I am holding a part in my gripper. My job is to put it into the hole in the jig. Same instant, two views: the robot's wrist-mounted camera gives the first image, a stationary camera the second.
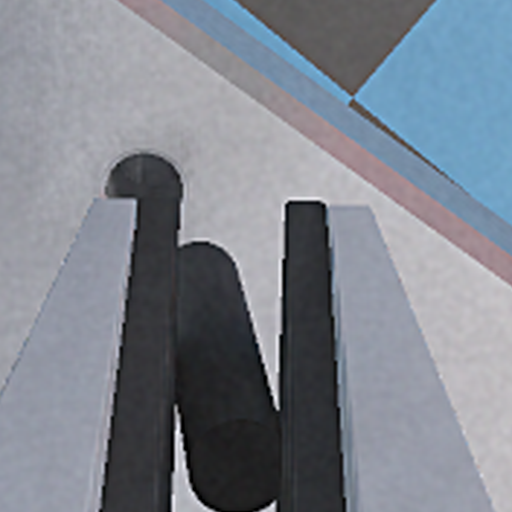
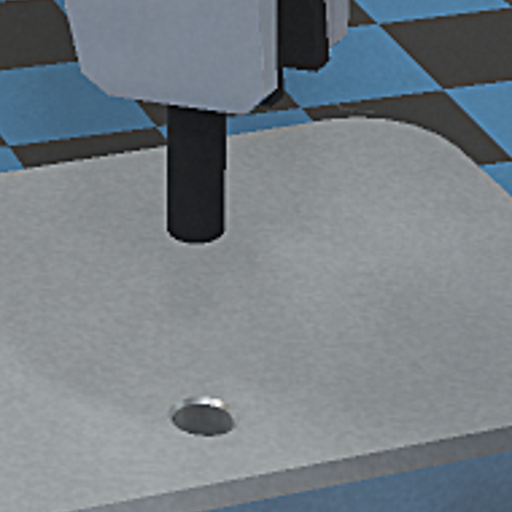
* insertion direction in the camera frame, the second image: [0.01, 0.89, 0.46]
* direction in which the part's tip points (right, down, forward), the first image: [-0.14, -0.19, 0.97]
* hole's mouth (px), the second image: (203, 416)
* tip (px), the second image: (195, 227)

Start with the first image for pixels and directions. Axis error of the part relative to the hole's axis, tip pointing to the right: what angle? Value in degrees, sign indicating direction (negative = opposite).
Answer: -4.9

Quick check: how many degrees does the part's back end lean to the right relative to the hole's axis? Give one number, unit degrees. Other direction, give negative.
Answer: +4.9

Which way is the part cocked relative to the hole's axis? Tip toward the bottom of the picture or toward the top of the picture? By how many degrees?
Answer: up, 1.3°
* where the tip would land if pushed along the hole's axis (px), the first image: (205, 194)
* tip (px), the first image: (198, 280)
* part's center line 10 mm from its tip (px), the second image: (196, 123)
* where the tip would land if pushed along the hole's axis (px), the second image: (179, 437)
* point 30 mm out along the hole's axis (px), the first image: (118, 328)

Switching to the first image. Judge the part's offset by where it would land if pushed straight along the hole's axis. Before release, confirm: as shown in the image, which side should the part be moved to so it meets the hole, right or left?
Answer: Left

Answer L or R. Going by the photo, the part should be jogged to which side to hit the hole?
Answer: L
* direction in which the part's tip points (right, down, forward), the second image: [0.08, 0.86, 0.51]
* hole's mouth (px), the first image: (144, 192)
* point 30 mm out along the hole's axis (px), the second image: (228, 106)

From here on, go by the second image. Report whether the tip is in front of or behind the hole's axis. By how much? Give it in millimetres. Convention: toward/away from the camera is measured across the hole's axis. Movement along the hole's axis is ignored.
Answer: in front, 4 mm

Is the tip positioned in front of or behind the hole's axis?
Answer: in front
